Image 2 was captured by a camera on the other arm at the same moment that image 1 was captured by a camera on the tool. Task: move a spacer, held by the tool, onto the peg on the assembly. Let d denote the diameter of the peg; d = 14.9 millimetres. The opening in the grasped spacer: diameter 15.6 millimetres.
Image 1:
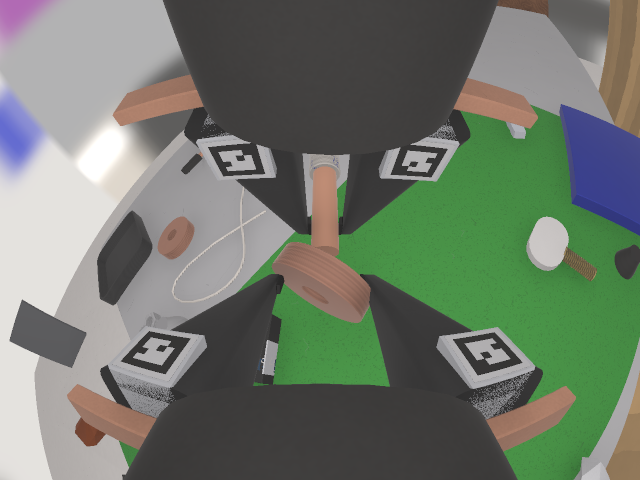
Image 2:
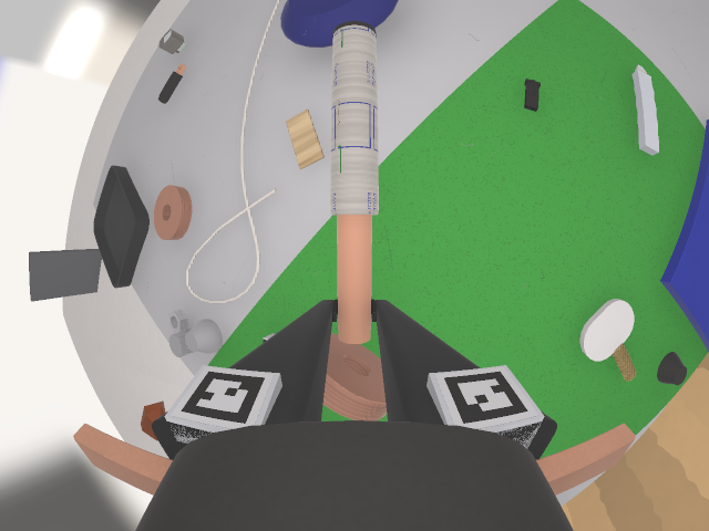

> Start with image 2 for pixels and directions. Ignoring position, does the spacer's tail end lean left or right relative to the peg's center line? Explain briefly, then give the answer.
Leading end at [357, 364]
10 mm back along its center line: [346, 379]
If it were straight, that would be at [357, 382]
The difference has a component of 10.8 px left
At about 2.08 px/mm, that's 10.8 / 2.08 = 5.2 mm
Its tail end leans asin(5.2 / 10) = 31° that way, so its leading end points right
Final answer: left
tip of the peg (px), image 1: [325, 252]
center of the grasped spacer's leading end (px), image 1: [328, 274]
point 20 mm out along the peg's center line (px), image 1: [325, 288]
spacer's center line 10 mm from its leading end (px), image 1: [317, 291]
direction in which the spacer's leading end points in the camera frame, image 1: [0.52, -0.75, 0.40]
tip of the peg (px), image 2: [354, 337]
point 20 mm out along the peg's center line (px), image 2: [354, 374]
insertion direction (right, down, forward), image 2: [0.00, -0.99, -0.16]
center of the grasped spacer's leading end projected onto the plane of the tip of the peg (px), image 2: [357, 339]
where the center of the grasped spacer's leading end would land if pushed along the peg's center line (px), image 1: [327, 250]
